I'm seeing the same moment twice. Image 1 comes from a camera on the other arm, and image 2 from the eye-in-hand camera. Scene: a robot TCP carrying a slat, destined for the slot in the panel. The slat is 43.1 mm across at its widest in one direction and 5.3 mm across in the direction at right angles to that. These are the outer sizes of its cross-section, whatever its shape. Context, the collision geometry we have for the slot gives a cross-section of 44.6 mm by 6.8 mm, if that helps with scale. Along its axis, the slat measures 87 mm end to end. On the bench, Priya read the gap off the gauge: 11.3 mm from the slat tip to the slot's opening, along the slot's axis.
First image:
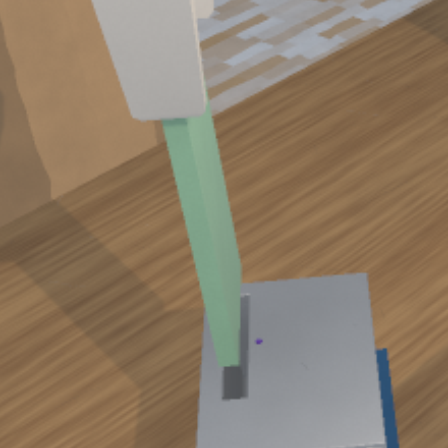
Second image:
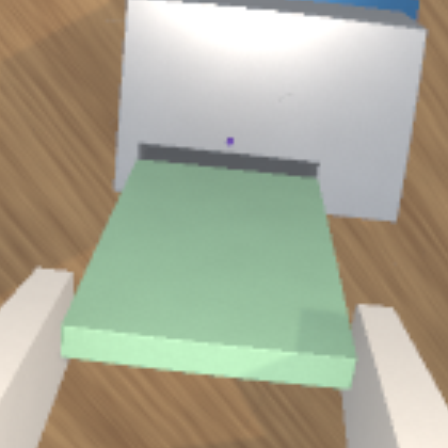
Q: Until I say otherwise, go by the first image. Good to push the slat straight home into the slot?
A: Yes. It's lined up and straight, so push it straight in.
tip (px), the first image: (230, 314)
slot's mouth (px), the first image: (236, 344)
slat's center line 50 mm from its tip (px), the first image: (198, 162)
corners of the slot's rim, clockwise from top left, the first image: (226, 296), (248, 294), (246, 396), (222, 399)
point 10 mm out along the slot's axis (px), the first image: (230, 318)
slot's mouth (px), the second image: (227, 166)
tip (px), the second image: (226, 179)
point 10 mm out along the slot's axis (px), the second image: (226, 178)
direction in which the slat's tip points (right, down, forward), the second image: [0.09, -0.34, 0.94]
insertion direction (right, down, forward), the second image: [0.09, -0.34, 0.94]
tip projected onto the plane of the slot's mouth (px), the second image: (227, 165)
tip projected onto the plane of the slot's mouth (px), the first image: (237, 344)

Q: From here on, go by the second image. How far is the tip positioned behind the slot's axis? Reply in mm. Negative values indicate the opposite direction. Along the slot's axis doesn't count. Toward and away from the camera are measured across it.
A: -0.3
